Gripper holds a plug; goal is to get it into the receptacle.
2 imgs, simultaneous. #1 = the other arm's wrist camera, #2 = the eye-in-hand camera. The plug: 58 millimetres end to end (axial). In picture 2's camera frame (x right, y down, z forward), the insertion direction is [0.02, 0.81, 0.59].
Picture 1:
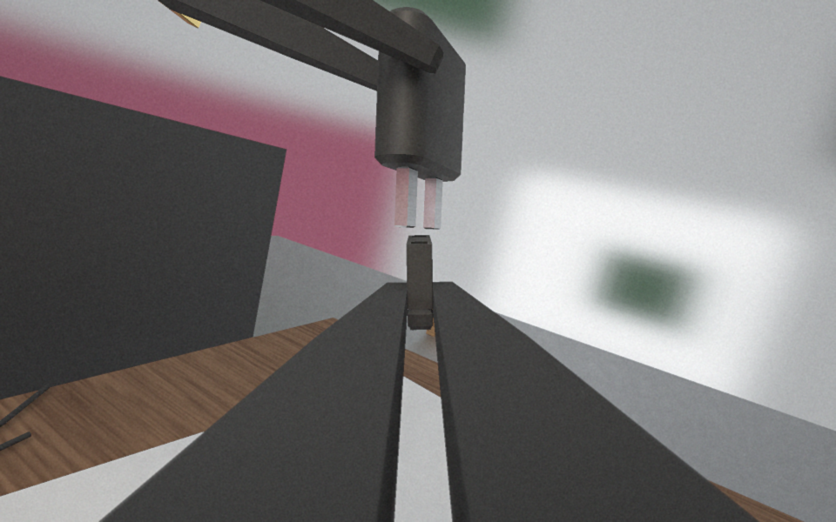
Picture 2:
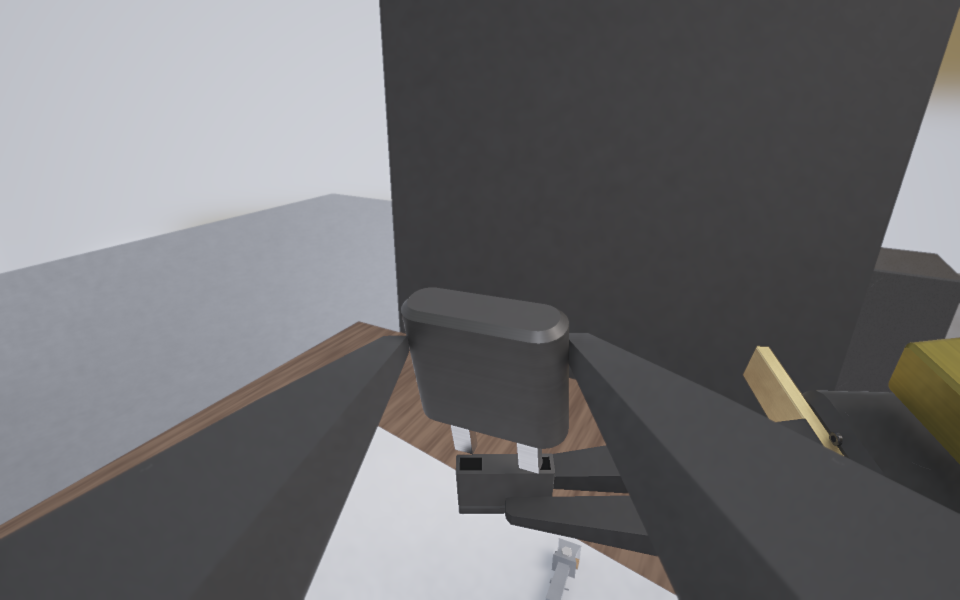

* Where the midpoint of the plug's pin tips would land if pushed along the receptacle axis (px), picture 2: (497, 463)

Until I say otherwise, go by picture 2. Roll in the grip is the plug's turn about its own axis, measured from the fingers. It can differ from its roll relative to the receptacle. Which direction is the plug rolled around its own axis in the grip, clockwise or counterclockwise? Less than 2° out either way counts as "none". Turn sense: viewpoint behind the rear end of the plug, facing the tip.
Clockwise
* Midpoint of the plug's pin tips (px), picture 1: (419, 228)

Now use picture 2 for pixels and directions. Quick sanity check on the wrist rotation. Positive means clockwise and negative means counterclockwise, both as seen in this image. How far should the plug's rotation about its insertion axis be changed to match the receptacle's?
-23°

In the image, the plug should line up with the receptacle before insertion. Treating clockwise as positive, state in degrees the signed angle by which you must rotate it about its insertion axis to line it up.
-23°
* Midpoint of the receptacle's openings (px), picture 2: (504, 463)

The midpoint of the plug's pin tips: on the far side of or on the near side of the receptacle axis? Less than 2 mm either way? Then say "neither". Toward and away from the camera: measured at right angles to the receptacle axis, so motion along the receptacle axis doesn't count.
neither
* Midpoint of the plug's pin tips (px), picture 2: (497, 457)
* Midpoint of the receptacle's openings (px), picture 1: (419, 239)
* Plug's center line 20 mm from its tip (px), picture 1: (422, 165)

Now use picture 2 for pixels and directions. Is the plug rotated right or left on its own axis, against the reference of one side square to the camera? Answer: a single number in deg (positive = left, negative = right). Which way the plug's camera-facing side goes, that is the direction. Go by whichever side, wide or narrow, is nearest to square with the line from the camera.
27

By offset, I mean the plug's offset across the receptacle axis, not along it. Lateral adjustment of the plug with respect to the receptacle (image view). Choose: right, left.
Right

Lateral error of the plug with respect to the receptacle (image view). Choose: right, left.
Left
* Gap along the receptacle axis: 3.2 mm
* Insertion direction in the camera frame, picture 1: [0.02, 0.99, 0.13]

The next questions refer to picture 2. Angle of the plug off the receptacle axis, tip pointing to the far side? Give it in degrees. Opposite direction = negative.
-3
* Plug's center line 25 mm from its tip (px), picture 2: (491, 401)
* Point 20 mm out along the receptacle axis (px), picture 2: (505, 423)
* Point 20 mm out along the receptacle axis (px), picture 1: (418, 174)

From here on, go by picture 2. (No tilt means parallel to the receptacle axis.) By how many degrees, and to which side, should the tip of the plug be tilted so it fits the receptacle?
5° to the left

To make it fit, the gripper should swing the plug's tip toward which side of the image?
Left
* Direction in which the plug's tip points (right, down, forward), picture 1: [-0.04, 1.00, 0.05]
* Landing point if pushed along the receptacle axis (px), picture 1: (419, 238)
